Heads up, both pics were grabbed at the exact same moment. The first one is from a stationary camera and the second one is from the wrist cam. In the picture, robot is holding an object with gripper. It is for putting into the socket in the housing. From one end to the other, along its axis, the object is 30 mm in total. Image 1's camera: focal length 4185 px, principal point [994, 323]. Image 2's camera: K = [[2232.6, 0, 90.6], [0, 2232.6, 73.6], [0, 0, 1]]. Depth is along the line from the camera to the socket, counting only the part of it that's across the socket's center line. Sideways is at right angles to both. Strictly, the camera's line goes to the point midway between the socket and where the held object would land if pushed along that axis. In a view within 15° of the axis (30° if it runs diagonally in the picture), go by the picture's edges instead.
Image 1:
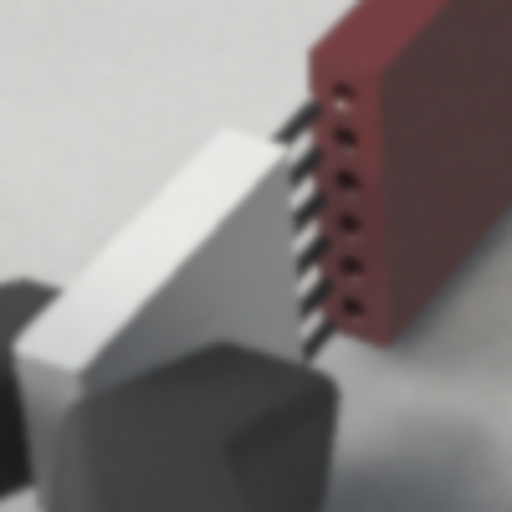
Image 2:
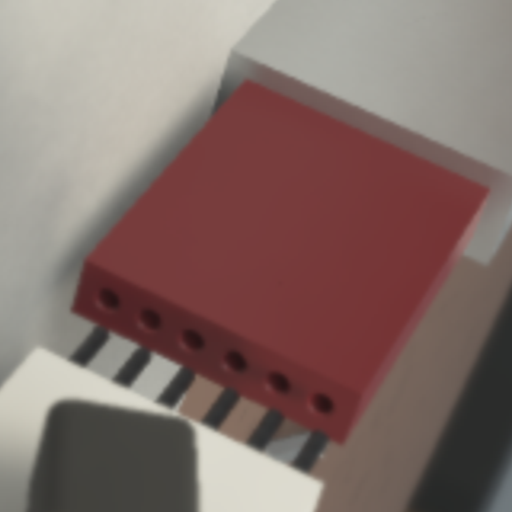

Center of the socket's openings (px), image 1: [348, 204]
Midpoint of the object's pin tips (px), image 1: [321, 219]
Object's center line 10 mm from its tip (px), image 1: [240, 308]
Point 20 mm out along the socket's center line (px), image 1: [186, 384]
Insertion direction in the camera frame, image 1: [0.38, -0.57, 0.73]
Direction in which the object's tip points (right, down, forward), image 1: [0.38, -0.57, 0.73]
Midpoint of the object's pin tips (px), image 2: [208, 385]
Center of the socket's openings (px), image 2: [212, 352]
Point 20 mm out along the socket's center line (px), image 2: [94, 509]
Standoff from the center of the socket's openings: 3.5 mm
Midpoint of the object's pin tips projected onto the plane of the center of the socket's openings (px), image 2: [227, 359]
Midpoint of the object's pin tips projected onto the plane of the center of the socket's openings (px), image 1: [348, 189]
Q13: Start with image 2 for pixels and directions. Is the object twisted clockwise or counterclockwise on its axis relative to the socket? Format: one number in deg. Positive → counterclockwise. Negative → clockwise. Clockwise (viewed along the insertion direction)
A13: 1.2
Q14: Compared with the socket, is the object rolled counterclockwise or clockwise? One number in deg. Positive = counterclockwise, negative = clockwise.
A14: 1.2
